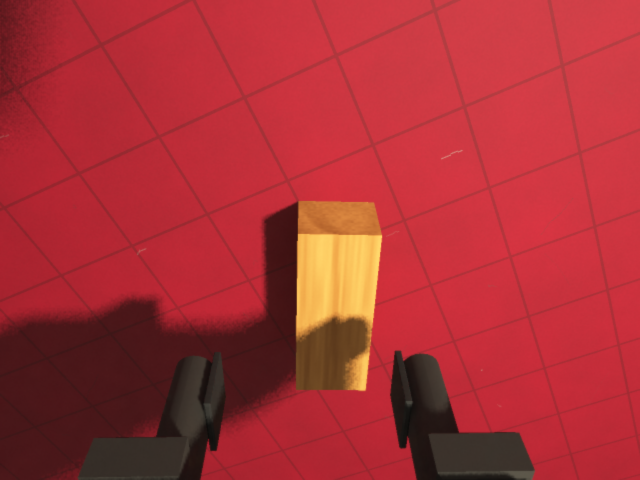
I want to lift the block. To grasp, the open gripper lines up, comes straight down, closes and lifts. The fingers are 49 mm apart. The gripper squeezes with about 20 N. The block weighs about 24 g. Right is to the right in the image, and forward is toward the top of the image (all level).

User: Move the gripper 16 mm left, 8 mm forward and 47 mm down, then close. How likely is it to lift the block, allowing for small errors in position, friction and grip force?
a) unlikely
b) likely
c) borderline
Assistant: a

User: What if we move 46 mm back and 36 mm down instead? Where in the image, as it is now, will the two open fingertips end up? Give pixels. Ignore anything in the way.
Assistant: [246, 392] and [371, 390]

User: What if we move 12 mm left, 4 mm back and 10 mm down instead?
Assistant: [188, 360] and [347, 359]

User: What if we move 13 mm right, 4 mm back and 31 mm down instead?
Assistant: [275, 316] and [417, 314]
